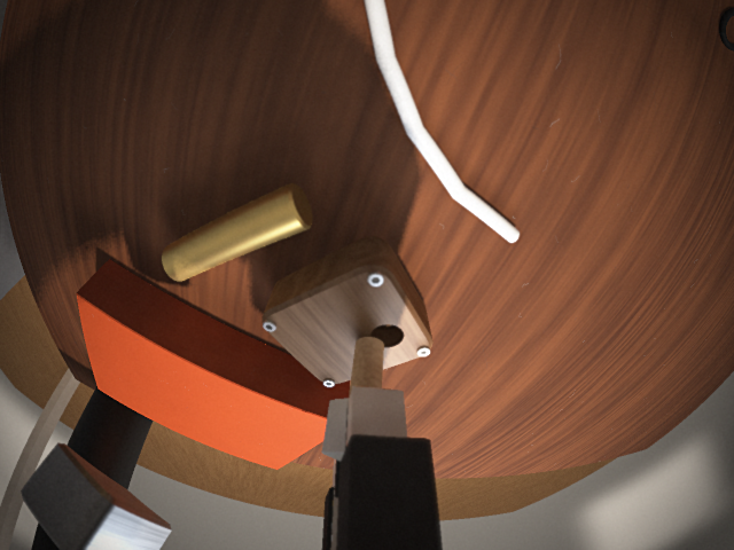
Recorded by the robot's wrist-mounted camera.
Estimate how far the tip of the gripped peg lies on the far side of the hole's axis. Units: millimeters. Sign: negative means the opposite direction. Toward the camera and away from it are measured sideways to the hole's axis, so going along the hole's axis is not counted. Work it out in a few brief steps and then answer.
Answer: Tip at (369, 345), hole at (387, 336)
Gap along the axis ≈ 2.0 mm
Pushed straight in, it lands at (369, 341)
Its miss has a component of 4.5 px farther from the camera
Scale that way ≈ 1.66 px/mm
Offset = 4.5 / 1.66 = 2.7 mm
Answer: 2.7

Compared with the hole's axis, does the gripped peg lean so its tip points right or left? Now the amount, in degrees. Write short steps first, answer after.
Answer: Tip at (369, 345)
10 mm back along its center line: (367, 366)
If it were straight, that would be at (369, 364)
The difference has a component of 2.1 px left
At about 2.61 px/mm, that's 2.1 / 2.61 = 0.8 mm
Its tail end leans asin(0.8 / 10) = 5° that way, so its tip points right
Answer: 5 deg right

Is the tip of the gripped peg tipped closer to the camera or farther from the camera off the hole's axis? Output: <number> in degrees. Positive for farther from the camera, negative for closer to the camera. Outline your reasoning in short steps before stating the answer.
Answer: If it were straight, the gripped peg would be seen about 48° from end-on
It's seen about 56° from end-on
Its tail end leans 56 - 48 = 8° farther from the camera, so its tip points closer to the camera
Answer: -8

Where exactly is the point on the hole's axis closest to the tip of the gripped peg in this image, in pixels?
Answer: (387, 340)
